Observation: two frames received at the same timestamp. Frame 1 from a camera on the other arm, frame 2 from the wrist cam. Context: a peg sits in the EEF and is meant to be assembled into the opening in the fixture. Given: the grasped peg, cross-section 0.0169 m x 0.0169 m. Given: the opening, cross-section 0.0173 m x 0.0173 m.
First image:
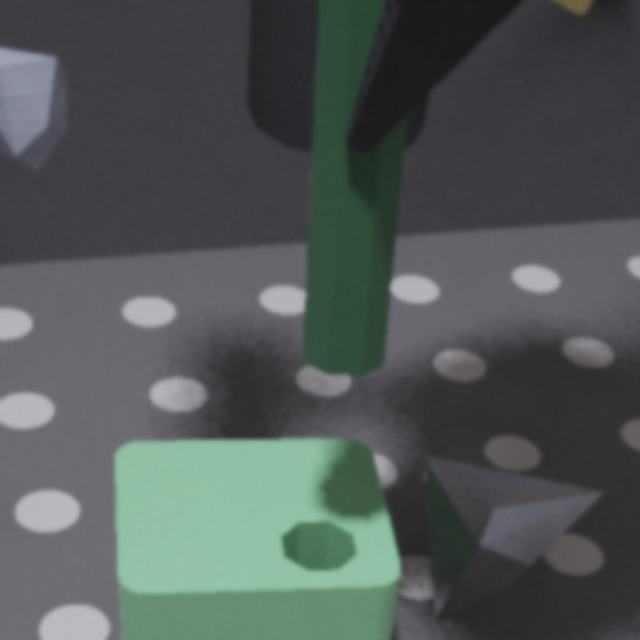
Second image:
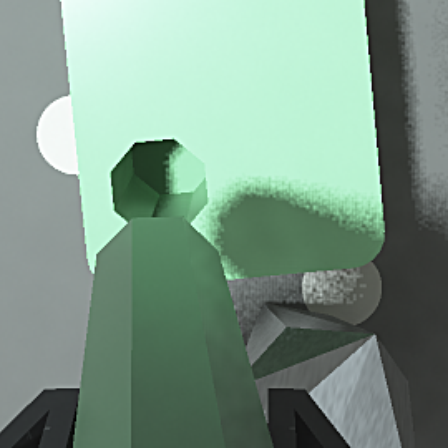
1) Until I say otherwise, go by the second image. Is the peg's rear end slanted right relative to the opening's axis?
yes
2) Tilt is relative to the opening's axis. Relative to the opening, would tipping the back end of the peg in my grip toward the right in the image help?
No
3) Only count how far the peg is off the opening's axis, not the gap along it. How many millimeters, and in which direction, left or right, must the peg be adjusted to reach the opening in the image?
4.0 mm, left
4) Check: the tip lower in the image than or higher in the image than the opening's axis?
lower
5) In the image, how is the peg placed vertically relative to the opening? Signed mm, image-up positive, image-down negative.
-1.8 mm
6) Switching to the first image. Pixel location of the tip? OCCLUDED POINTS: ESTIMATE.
(342, 356)
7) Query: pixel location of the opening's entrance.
(318, 545)
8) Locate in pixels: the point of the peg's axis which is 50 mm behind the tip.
(360, 111)
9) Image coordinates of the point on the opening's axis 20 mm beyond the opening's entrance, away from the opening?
(324, 478)
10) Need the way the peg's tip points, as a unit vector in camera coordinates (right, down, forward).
[-0.08, 0.76, 0.65]
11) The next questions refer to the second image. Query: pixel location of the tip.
(157, 277)
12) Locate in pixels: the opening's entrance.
(159, 187)
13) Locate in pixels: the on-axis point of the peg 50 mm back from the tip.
(168, 422)
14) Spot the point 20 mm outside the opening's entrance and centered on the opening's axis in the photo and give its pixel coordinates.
(148, 213)
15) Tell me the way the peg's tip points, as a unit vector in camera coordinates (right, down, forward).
[-0.11, -0.04, 0.99]
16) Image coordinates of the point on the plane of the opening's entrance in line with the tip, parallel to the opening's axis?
(181, 197)
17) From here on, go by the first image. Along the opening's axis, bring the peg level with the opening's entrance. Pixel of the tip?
(326, 534)
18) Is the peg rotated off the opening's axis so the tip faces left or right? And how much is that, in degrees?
right, 1°
